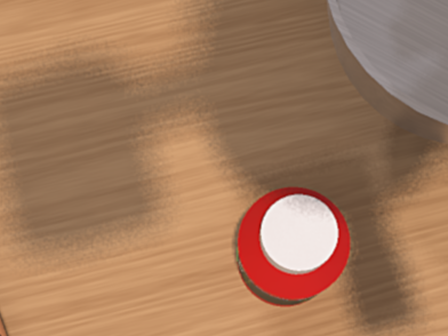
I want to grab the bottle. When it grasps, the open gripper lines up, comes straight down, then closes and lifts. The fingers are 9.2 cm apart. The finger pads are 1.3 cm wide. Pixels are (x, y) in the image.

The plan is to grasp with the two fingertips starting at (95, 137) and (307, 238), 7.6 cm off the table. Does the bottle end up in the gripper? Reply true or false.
false
